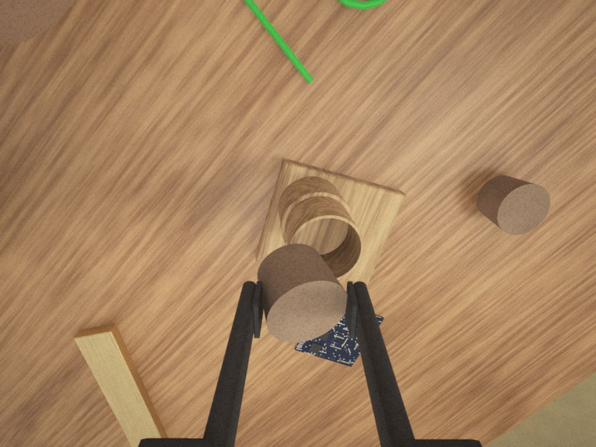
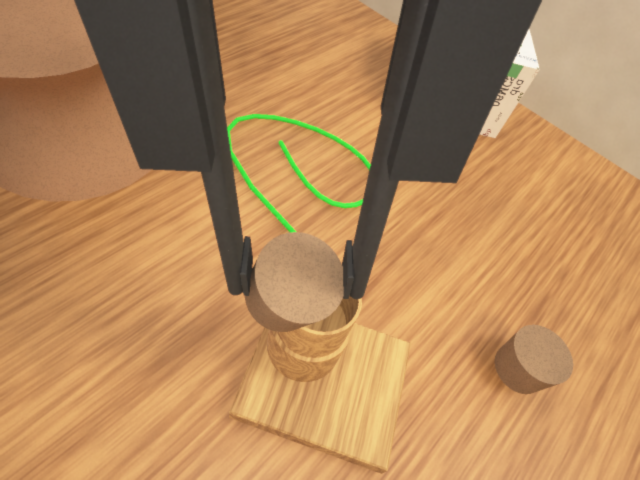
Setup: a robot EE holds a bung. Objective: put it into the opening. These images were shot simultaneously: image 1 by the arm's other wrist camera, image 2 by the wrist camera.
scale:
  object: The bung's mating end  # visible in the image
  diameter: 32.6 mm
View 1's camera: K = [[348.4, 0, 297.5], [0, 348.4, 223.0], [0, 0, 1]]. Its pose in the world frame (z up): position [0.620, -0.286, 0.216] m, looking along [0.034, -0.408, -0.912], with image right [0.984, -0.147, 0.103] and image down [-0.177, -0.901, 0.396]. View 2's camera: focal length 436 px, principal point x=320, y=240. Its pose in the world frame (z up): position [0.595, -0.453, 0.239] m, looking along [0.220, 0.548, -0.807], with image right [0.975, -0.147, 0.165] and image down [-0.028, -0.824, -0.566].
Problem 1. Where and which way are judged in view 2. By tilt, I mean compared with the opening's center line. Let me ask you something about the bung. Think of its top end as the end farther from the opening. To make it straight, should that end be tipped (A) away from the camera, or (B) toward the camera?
A

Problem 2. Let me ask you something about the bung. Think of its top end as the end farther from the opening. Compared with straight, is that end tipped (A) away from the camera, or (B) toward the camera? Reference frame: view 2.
B

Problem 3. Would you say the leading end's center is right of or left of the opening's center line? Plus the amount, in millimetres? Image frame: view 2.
left, 16.7 mm

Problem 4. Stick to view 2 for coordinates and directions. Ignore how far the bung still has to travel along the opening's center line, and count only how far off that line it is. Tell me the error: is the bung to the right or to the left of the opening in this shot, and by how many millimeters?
To the left, 16.7 millimeters

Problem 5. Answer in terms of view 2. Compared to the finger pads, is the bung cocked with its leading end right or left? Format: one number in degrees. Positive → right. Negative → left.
-18

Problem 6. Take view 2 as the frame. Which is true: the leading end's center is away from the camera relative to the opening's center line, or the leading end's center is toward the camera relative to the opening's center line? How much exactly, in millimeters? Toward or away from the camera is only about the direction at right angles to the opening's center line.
toward, 9.2 mm

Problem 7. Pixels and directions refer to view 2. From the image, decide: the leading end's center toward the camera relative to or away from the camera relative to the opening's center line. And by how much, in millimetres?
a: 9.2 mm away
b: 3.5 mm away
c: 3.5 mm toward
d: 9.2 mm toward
d

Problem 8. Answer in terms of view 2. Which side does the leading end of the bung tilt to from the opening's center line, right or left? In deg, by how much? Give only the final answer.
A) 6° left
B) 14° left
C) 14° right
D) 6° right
B

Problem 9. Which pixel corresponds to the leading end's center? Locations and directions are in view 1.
x=290, y=270

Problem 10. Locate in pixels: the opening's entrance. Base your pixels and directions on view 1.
x=326, y=250

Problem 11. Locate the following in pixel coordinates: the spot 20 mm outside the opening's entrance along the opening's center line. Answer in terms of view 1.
x=335, y=272

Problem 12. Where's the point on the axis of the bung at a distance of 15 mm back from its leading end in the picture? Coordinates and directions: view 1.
x=300, y=293

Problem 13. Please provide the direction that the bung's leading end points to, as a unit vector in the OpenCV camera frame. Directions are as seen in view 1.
[-0.30, -0.55, 0.78]

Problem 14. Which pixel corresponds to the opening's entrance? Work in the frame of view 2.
x=321, y=295

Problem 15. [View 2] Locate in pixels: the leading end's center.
x=281, y=295

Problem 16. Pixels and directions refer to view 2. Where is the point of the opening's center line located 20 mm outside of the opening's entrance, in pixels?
x=330, y=273

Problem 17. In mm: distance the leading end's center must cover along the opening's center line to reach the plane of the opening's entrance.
7.8 mm

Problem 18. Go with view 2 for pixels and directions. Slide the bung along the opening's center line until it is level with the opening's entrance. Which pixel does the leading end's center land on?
x=279, y=303

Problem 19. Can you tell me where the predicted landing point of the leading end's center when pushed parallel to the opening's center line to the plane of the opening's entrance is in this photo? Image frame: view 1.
x=288, y=262
